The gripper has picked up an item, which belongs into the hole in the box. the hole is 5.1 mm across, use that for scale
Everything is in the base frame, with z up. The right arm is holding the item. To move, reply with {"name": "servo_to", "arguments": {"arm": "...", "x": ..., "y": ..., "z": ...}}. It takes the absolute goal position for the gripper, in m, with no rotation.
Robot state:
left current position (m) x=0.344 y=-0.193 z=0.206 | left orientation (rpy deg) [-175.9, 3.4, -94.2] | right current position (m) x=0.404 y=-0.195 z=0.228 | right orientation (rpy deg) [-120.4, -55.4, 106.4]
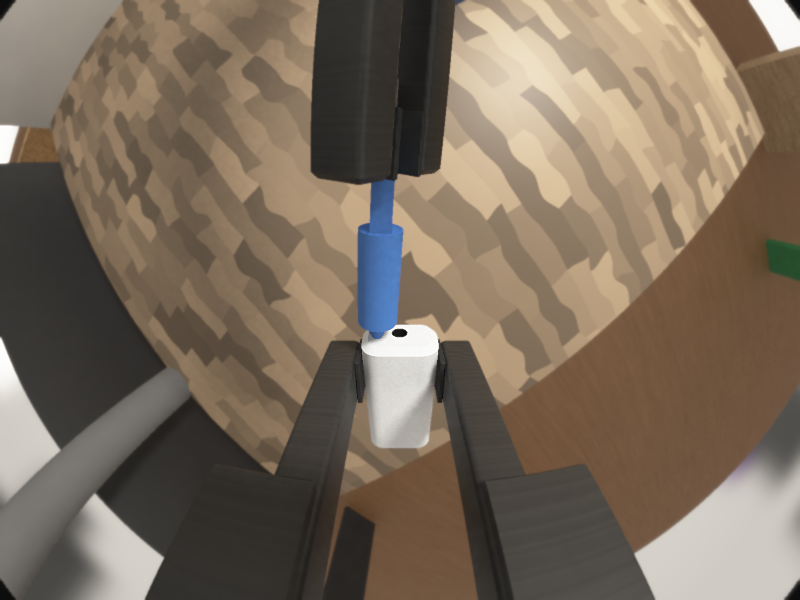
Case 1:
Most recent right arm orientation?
[-120.4, -55.4, 106.4]
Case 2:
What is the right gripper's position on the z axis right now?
0.228
